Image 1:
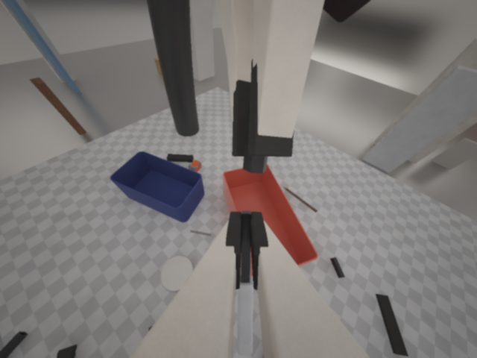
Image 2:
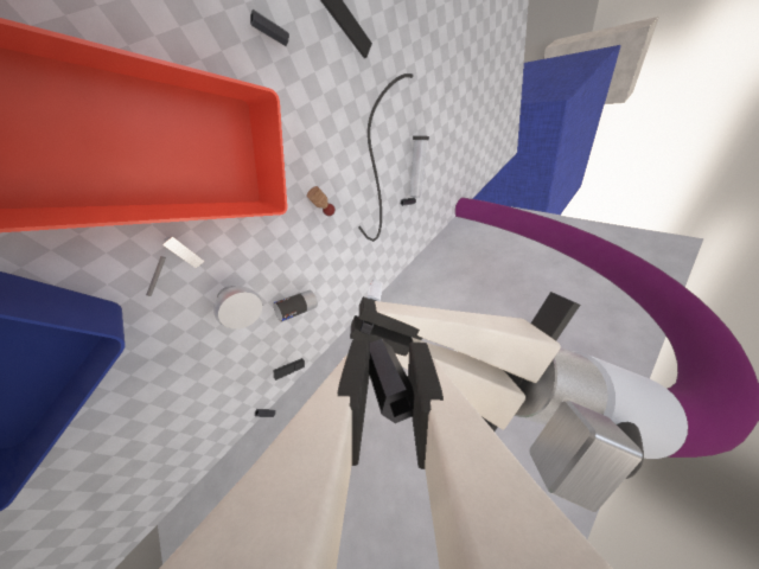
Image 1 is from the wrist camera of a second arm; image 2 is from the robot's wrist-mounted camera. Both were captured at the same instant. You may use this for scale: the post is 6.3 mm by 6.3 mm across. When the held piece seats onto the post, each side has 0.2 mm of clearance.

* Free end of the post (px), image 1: (246, 212)
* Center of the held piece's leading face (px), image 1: (254, 169)
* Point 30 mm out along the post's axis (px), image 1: (246, 166)
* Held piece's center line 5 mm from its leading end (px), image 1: (255, 161)
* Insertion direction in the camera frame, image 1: [0.00, 0.99, 0.12]
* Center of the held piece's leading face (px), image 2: (377, 351)
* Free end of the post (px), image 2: (366, 329)
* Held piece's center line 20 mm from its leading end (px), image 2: (388, 377)
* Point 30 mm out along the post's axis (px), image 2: (360, 355)
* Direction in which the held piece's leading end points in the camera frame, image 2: [-0.22, -0.27, 0.94]
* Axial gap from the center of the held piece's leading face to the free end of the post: 28.6 mm
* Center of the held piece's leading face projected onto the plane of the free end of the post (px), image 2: (380, 327)
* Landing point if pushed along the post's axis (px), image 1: (253, 215)
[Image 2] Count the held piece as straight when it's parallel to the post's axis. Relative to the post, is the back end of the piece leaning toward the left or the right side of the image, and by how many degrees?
Toward the right side, 16 degrees
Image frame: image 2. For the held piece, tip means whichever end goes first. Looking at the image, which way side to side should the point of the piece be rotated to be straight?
Right
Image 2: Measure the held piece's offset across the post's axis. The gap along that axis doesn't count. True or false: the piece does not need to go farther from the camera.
False
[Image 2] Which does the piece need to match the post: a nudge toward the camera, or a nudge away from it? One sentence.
It needs a nudge away from the camera.
